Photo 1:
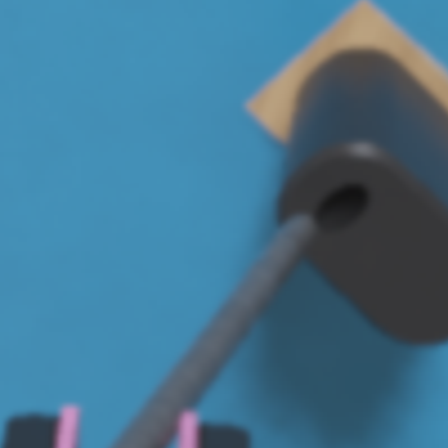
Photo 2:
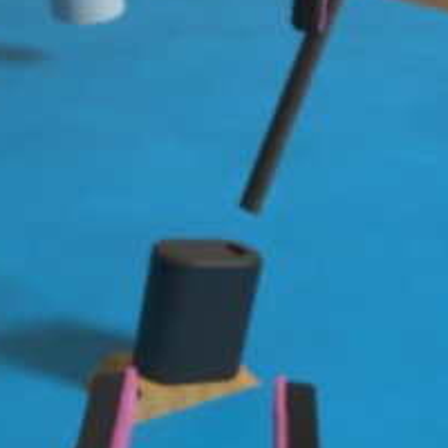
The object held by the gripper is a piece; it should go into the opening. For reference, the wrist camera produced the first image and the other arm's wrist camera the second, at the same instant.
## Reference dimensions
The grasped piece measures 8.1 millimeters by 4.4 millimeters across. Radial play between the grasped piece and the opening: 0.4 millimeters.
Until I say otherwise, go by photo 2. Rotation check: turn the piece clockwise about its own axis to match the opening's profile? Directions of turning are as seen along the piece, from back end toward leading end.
Yes

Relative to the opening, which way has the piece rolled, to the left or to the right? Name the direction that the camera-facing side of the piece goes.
Right

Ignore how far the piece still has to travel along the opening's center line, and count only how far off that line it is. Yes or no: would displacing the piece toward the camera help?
Yes

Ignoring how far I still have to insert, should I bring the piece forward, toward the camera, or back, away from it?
I should bring it forward.

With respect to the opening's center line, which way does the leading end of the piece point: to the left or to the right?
Left

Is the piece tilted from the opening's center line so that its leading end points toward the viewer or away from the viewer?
Toward

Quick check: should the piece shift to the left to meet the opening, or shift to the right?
It should shift to the left.

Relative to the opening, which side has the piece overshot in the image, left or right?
Right
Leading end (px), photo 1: (293, 241)
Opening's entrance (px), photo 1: (341, 208)
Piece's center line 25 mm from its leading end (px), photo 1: (241, 310)
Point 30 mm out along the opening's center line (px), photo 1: (330, 319)
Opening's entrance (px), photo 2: (235, 249)
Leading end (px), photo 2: (248, 210)
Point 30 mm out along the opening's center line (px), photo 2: (256, 150)
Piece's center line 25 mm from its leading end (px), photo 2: (279, 130)
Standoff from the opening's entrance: 10.7 mm
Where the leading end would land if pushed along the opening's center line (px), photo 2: (241, 244)
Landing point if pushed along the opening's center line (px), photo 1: (299, 204)
